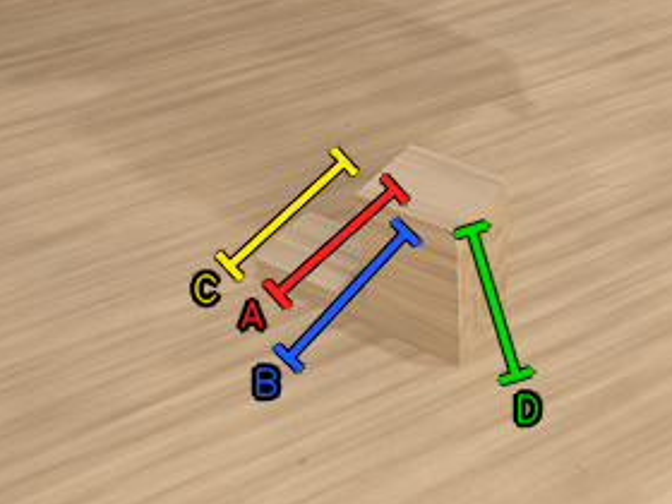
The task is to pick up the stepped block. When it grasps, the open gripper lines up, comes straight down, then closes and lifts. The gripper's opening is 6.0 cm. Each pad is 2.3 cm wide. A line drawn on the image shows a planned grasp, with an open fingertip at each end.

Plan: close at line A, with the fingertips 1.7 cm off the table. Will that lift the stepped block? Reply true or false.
false
